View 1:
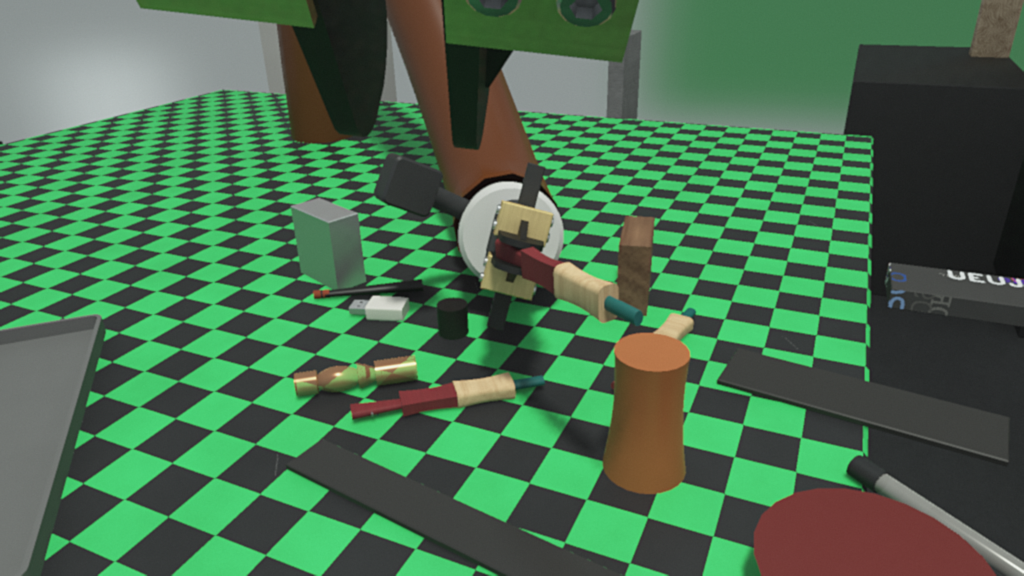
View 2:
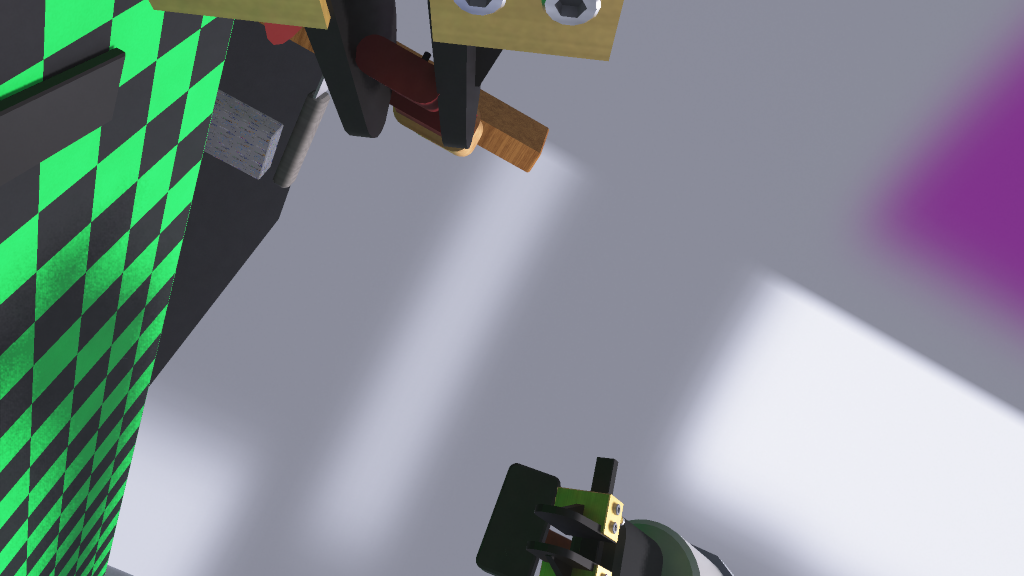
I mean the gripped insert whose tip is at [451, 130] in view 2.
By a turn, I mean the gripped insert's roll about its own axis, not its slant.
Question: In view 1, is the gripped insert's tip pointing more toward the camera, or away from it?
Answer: toward
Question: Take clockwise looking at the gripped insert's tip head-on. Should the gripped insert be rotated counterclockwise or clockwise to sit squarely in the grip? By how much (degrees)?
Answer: clockwise, 22°
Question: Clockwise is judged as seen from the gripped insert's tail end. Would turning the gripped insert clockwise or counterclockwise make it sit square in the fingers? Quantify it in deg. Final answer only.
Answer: counterclockwise, 22°
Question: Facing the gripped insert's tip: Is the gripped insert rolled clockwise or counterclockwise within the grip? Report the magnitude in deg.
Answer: counterclockwise, 22°
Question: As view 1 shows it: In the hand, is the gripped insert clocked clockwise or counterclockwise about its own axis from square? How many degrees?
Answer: counterclockwise, 22°
